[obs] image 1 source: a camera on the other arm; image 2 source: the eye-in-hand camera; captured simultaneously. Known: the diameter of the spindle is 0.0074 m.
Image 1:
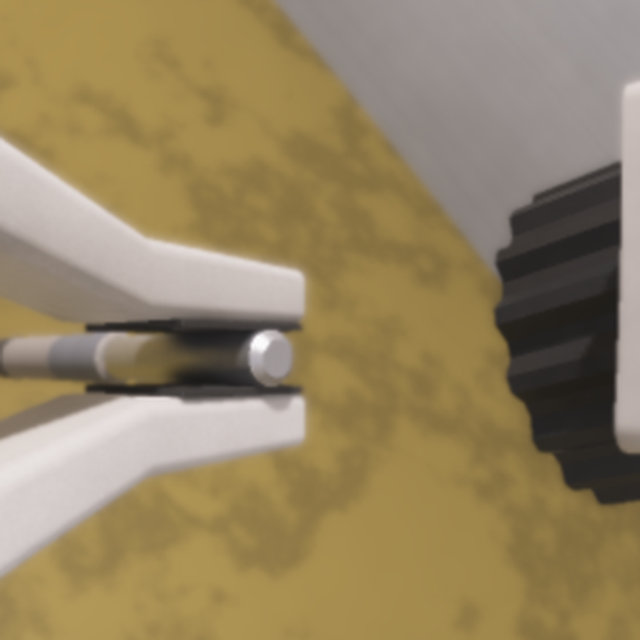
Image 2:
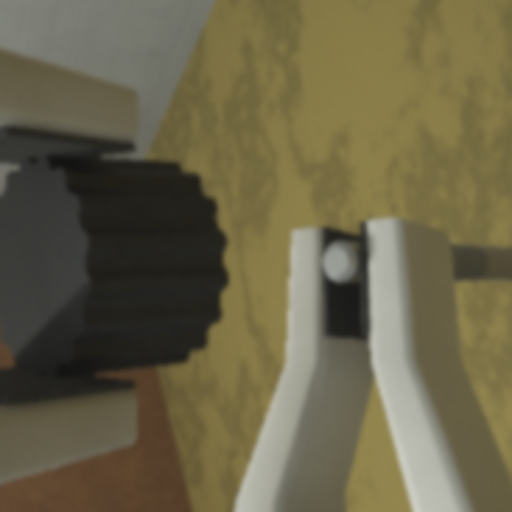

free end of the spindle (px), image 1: (277, 358)
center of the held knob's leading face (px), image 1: (593, 345)
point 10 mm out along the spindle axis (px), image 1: (329, 358)
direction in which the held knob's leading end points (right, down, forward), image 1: [-0.74, 0.21, 0.64]
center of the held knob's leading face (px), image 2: (164, 263)
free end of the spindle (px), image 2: (336, 261)
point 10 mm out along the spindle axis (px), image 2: (307, 261)
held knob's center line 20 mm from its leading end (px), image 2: (43, 267)
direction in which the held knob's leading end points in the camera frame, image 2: [0.73, -0.03, 0.68]
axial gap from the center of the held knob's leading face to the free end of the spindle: 46.6 mm
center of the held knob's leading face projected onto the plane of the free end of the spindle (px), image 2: (331, 264)
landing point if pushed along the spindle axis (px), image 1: (274, 348)

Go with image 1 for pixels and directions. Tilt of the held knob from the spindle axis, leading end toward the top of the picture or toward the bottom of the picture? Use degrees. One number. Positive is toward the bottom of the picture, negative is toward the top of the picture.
12

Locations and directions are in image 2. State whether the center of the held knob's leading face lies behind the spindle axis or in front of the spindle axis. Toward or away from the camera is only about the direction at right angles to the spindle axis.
behind

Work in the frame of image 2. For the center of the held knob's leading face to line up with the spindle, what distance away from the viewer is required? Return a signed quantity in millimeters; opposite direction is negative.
-1.2

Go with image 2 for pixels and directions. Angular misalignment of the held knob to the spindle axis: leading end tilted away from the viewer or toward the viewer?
toward
